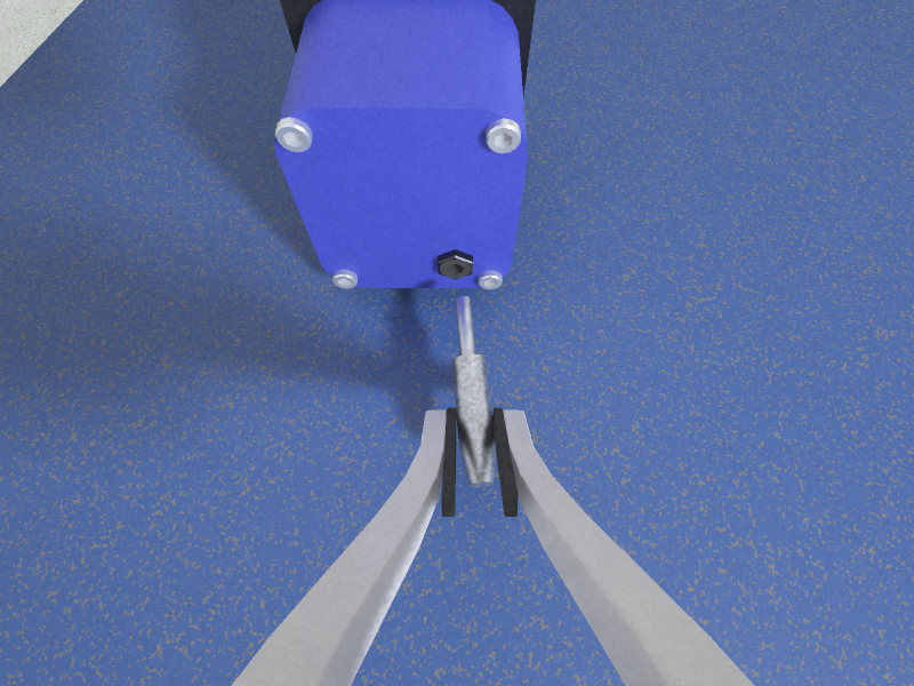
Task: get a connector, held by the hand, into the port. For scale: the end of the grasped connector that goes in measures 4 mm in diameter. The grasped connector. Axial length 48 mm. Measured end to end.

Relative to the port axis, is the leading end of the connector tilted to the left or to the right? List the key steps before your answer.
Leading end at (462, 298)
30 mm back along its center line: (473, 408)
If it were straight, that would be at (461, 407)
The difference has a component of 11.8 px to the right
At about 4.29 px/mm, that's 11.8 / 4.29 = 2.8 mm
Its rear end leans asin(2.8 / 30) = 5° that way, so its leading end points to the left
=> left
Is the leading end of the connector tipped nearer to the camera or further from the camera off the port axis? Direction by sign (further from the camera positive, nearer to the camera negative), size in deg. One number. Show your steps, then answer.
Leading end at (462, 298)
30 mm back along its center line: (473, 408)
If it were straight, that would be at (461, 407)
The difference has a component of 1.1 px further from the camera
At about 1.51 px/mm, that's 1.1 / 1.51 = 0.7 mm
Its rear end leans asin(0.7 / 30) = 1° that way, so its leading end points nearer to the camera
=> -1
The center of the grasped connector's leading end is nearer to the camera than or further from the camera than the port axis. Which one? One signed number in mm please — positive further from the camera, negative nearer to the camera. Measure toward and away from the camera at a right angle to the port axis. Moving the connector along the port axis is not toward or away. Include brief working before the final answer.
Leading end at (462, 298), port at (455, 269)
Gap along the axis ≈ 8.4 mm
Pushed straight in, it lands at (462, 271)
Its miss has a component of 2.5 px further from the camera
Scale that way ≈ 2.23 px/mm
Offset = 2.5 / 2.23 = 1.1 mm
=> 1.1
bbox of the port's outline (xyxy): [446, 264, 463, 274]
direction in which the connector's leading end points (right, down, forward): [-0.08, -0.90, 0.44]
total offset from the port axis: 2.2 mm
